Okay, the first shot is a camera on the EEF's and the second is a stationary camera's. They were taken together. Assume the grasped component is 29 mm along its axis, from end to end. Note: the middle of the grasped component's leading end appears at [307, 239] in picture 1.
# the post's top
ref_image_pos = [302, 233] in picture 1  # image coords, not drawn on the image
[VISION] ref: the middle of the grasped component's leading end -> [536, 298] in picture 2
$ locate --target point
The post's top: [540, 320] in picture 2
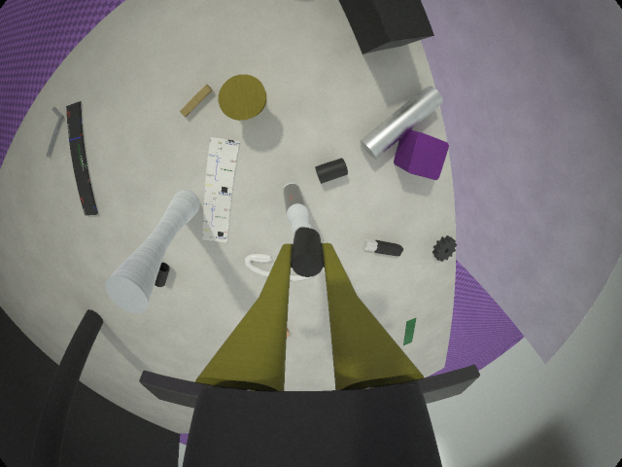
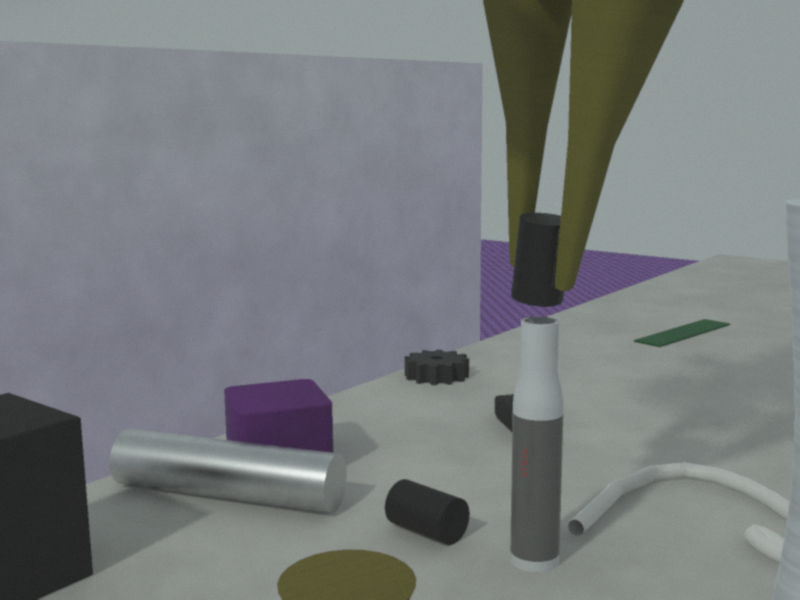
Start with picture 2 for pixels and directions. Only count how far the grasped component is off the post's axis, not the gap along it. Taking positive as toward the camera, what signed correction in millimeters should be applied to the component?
+1.8 mm
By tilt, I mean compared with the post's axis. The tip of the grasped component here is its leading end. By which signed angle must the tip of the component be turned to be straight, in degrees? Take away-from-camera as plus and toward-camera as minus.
-5.9°
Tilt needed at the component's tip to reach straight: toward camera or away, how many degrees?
Toward, 5.9°
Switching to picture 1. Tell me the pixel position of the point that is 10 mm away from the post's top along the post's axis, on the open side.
[304, 241]
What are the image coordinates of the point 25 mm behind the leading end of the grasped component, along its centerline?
[307, 261]
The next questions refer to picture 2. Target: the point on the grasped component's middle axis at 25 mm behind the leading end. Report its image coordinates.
[545, 229]
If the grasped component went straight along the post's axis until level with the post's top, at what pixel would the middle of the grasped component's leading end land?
[536, 319]
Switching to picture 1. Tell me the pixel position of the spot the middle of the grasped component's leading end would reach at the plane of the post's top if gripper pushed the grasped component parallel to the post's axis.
[305, 233]
